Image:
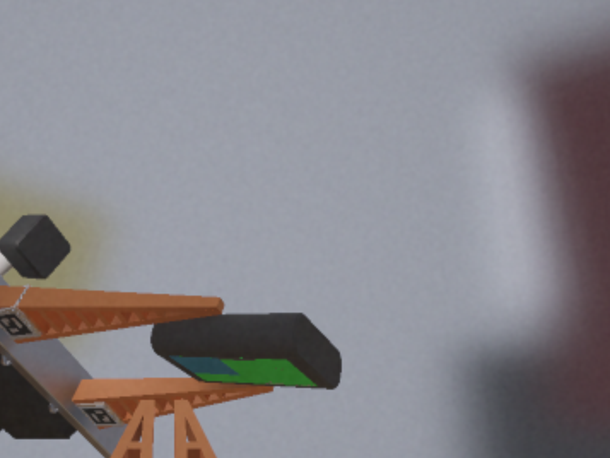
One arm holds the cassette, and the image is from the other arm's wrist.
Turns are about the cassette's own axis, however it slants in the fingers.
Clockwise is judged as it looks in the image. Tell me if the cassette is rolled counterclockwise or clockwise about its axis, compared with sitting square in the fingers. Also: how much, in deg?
17° counterclockwise
